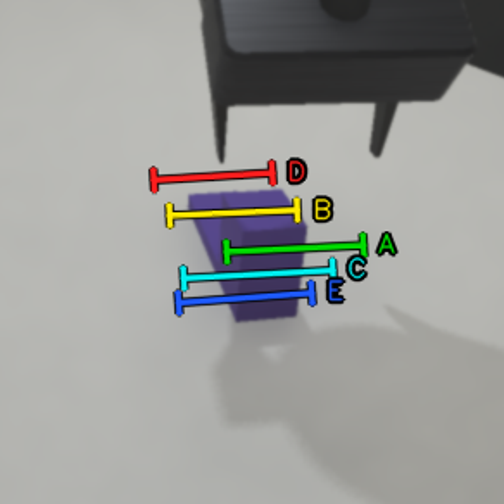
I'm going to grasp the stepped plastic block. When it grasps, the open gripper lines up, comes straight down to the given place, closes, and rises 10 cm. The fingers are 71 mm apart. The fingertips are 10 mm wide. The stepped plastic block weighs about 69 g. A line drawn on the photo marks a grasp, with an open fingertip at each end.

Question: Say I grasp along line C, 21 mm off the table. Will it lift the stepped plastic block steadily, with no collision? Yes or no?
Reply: Yes
